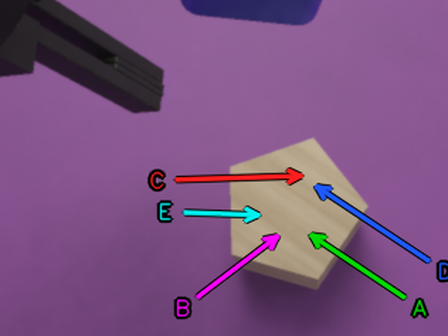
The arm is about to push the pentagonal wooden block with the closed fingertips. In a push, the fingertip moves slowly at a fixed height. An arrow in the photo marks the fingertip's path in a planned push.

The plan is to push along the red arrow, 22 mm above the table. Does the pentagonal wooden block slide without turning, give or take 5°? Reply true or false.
false
